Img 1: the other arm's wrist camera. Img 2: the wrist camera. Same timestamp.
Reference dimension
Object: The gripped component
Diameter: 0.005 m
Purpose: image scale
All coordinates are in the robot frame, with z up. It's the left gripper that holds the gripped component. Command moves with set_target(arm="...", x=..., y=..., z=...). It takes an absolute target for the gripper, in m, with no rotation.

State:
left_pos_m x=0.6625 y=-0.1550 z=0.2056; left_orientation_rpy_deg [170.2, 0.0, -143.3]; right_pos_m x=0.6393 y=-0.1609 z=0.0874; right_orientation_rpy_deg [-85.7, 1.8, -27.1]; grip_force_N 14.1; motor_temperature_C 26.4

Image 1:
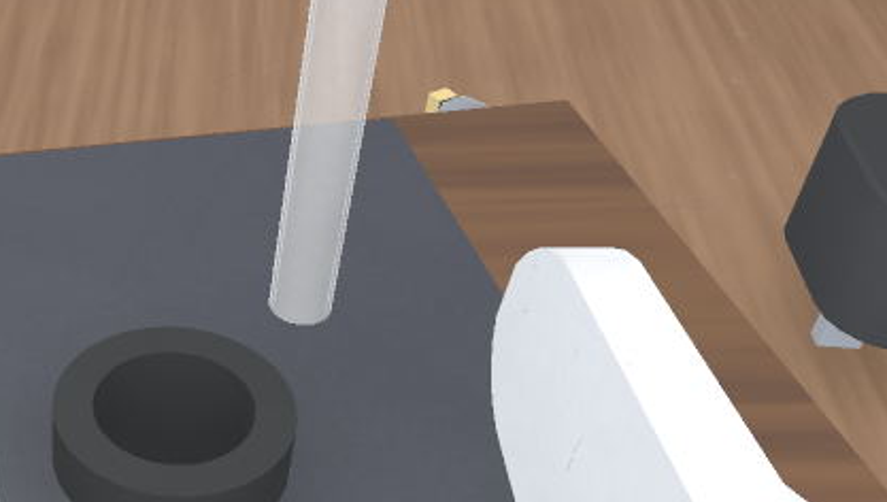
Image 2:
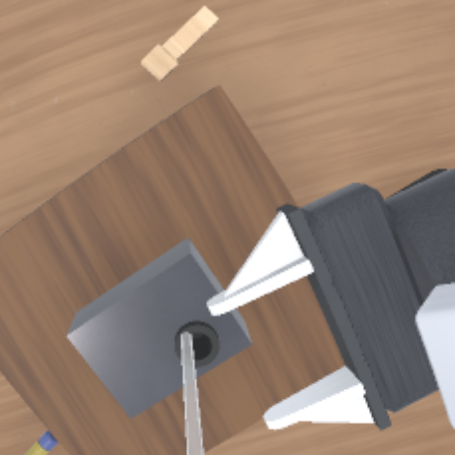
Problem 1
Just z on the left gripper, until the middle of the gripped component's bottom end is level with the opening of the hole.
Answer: set_target(arm="left", x=0.6625, y=-0.1550, z=0.1955)

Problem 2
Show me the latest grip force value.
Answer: 14.1 N
